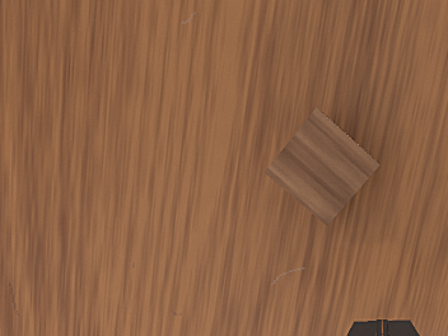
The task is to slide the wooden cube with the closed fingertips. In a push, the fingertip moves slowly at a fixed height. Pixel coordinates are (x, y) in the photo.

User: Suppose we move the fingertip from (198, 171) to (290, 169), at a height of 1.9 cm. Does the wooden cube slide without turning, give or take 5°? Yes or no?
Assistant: Yes
